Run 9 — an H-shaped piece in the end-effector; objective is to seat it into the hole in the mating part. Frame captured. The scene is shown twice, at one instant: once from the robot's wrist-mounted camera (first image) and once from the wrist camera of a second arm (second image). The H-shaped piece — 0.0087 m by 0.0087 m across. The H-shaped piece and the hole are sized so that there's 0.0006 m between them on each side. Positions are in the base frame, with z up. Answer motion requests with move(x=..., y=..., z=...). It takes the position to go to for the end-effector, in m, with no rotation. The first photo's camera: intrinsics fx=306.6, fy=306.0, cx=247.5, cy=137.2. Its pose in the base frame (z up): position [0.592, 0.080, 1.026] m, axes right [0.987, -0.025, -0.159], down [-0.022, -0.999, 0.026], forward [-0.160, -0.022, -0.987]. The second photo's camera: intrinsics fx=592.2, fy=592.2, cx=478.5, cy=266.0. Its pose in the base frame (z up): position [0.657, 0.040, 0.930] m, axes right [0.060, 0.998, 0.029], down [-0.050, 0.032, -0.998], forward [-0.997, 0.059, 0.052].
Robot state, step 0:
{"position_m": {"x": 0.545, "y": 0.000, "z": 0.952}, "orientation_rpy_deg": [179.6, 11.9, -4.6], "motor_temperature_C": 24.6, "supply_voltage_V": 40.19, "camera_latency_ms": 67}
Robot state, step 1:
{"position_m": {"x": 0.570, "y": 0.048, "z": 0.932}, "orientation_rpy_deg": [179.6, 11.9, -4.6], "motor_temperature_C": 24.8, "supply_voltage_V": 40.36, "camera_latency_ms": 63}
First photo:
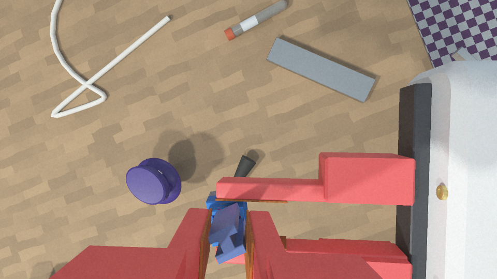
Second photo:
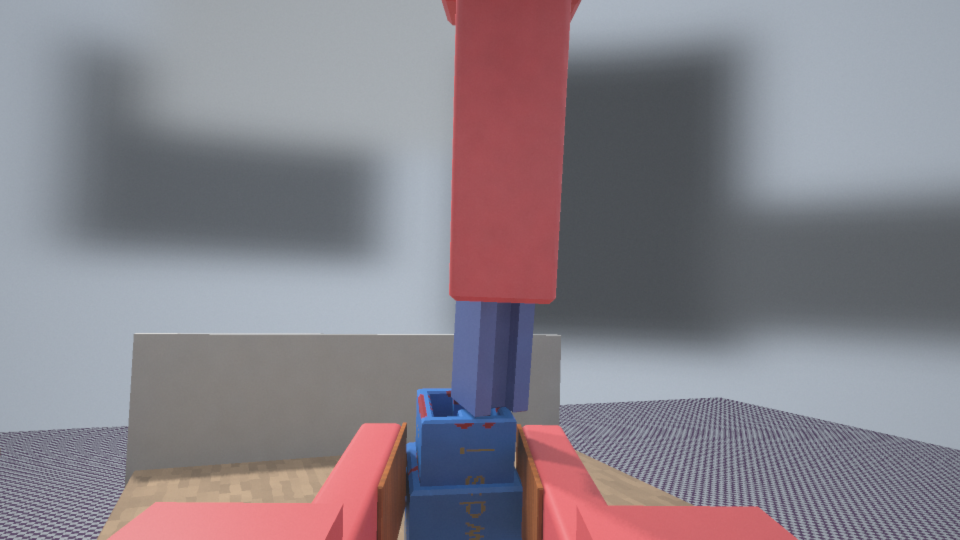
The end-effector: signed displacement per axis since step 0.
{"x": 0.025, "y": 0.048, "z": -0.020}
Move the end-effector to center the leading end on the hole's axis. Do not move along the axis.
move(x=0.569, y=0.044, z=0.932)
